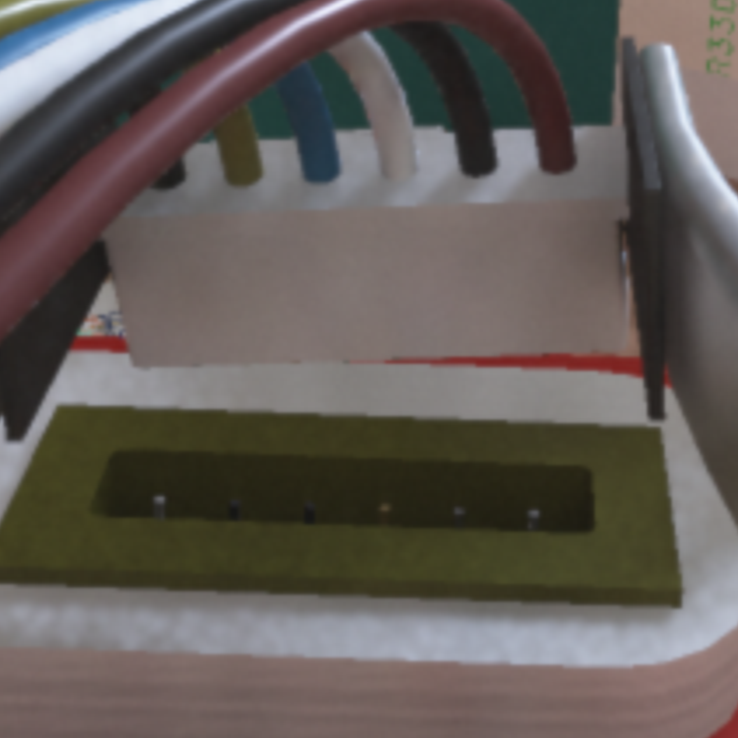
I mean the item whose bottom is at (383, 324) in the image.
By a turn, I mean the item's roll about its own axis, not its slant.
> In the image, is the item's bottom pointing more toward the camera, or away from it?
away
